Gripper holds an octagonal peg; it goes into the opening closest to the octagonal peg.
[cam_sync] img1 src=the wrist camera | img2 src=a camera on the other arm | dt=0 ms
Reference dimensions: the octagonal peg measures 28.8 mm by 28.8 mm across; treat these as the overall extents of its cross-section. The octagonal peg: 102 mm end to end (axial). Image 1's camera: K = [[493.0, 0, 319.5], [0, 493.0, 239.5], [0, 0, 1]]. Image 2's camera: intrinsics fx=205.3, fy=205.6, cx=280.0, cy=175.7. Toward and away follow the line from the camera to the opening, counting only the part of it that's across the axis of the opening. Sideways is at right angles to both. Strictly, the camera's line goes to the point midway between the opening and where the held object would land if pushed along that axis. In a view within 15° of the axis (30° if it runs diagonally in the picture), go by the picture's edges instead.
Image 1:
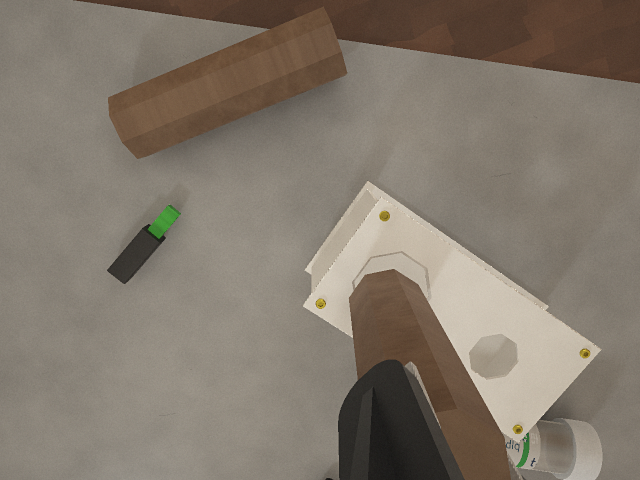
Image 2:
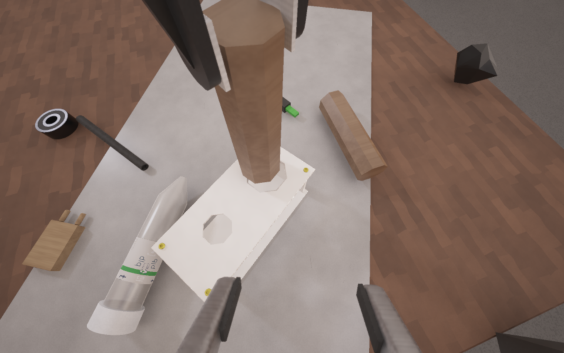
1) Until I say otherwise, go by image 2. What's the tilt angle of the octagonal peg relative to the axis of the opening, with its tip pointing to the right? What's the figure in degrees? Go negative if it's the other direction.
-2

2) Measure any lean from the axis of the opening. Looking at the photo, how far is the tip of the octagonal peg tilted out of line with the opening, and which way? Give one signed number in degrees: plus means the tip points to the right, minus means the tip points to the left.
-2°

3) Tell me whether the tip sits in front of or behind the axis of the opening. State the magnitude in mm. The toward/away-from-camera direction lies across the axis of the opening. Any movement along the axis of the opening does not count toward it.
4.1 mm behind

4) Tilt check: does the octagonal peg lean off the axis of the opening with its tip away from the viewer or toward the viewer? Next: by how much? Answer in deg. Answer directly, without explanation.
1° toward

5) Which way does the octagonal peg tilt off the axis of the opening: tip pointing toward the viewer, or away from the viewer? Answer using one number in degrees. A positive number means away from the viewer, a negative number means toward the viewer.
-1

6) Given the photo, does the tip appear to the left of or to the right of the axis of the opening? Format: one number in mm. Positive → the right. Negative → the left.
-3.6

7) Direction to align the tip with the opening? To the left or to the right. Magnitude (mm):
3.6 mm right

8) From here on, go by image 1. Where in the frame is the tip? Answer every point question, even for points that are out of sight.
(385, 304)

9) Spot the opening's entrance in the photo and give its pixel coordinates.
(392, 289)

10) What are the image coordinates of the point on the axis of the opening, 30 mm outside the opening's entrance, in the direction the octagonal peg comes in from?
(404, 318)

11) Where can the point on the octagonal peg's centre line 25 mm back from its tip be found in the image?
(393, 328)

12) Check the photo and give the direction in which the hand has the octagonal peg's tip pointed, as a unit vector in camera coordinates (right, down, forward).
[0.02, -0.22, 0.97]

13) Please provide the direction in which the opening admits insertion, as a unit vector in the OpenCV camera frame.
[-0.01, -0.24, 0.97]

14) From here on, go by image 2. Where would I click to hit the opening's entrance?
(266, 173)

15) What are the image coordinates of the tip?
(260, 166)

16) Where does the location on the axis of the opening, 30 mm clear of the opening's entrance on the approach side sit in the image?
(263, 153)

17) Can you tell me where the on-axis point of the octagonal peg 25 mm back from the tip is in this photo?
(258, 148)

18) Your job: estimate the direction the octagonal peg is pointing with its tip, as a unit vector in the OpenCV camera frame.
[-0.02, 0.45, 0.89]

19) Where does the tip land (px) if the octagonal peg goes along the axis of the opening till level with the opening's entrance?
(261, 169)

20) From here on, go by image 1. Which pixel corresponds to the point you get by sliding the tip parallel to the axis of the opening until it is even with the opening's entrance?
(384, 299)

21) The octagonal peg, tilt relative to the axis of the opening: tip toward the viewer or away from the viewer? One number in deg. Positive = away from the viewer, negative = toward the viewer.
+2

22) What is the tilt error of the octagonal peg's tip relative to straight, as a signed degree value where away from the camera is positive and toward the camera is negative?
+2°
